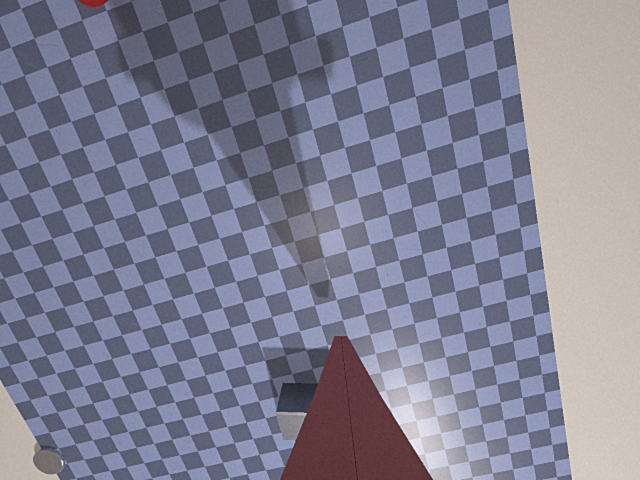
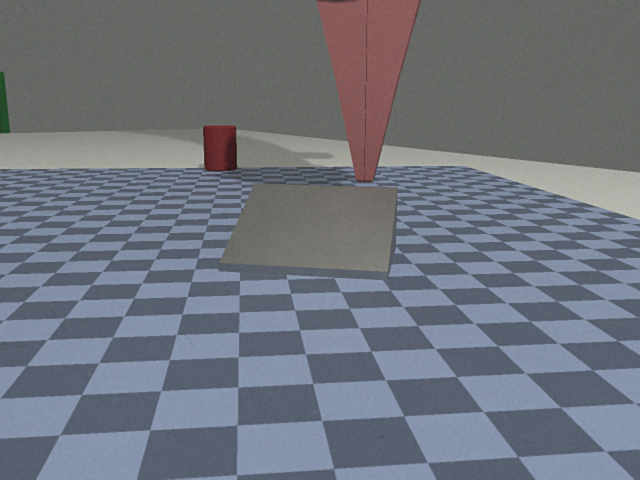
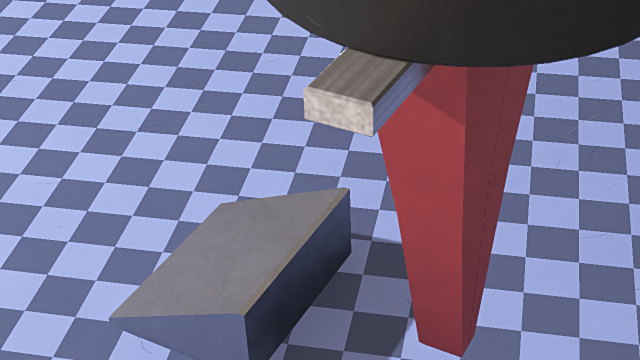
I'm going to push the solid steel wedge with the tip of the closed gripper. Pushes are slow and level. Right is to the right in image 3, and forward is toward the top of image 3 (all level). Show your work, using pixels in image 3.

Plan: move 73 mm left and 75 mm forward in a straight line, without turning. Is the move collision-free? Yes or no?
Path of the gripper's tip: (446, 342) to (181, 169)
Height above the table: 20 mm to 20 mm
After 43 mm, a finger hits the solid steel wedge at (295, 253).
Answer: No
